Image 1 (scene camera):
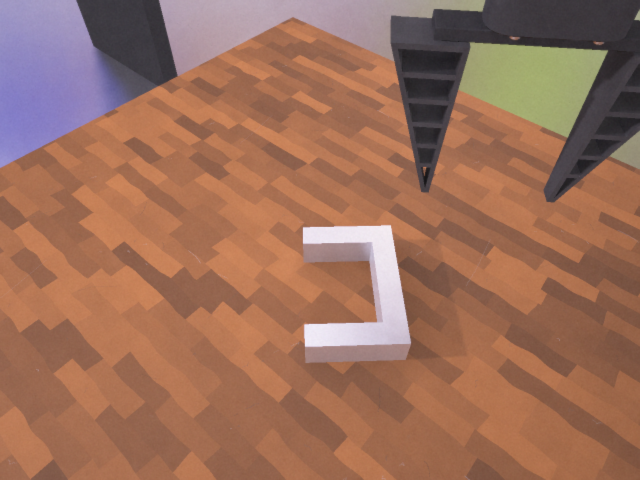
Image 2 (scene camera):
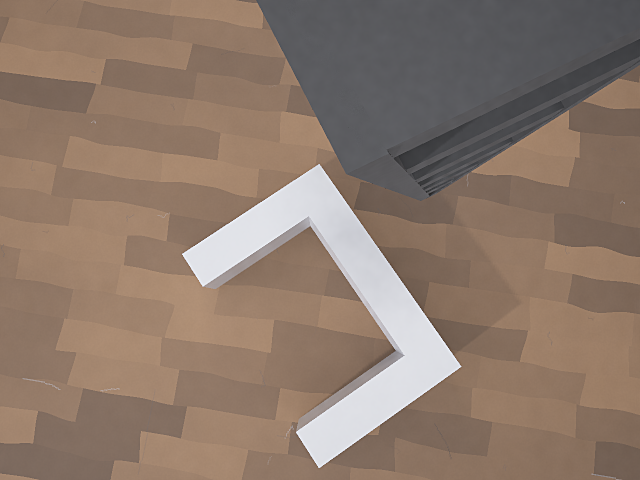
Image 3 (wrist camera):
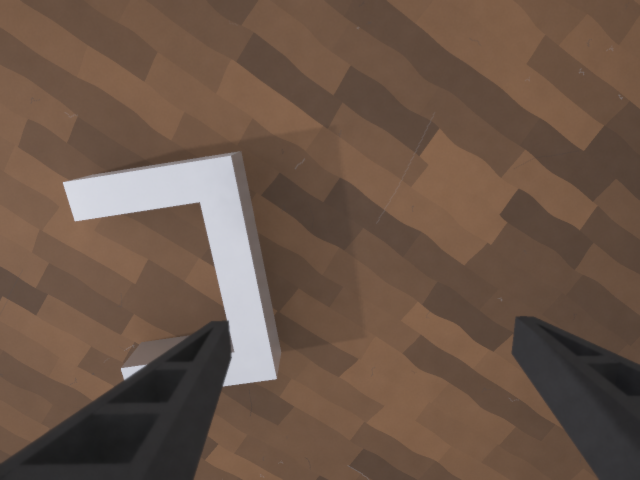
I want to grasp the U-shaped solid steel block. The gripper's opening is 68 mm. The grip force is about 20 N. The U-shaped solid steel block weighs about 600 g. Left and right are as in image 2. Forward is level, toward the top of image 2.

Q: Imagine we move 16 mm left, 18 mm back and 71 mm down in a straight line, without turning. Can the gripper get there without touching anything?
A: Yes.
